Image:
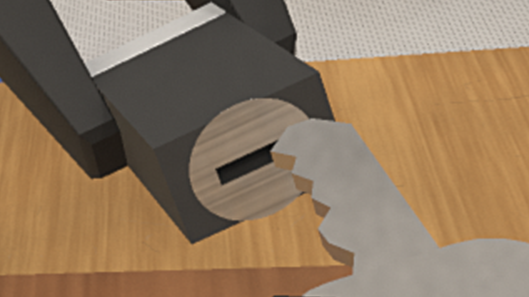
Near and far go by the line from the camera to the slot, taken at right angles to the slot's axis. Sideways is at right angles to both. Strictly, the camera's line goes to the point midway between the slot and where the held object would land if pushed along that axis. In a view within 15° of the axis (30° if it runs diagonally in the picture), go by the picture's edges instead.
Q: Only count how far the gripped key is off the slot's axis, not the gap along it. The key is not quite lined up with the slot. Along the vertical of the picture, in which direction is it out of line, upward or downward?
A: Upward
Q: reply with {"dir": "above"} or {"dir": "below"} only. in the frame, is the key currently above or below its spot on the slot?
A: {"dir": "above"}
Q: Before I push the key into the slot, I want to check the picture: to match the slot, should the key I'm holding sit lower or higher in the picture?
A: lower
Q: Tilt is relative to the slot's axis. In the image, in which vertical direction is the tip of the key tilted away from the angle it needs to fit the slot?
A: Up
